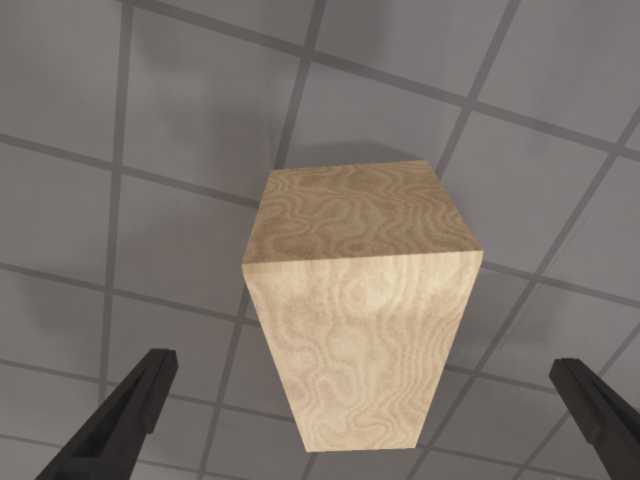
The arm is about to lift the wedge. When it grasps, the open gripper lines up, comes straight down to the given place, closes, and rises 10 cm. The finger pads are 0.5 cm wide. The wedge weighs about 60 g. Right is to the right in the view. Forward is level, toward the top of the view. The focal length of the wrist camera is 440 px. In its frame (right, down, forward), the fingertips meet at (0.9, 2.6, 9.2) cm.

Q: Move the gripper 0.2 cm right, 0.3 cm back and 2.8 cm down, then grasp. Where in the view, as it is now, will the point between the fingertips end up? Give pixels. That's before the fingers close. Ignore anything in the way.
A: (363, 294)

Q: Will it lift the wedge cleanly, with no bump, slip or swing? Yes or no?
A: Yes

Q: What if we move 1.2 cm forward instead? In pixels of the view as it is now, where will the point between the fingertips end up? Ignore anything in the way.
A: (367, 318)

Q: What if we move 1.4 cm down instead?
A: (359, 320)

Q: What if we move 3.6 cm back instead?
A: (357, 468)

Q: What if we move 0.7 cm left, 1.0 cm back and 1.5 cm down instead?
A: (329, 346)

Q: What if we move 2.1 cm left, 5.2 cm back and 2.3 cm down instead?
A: (283, 433)

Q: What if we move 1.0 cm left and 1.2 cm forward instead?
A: (314, 318)
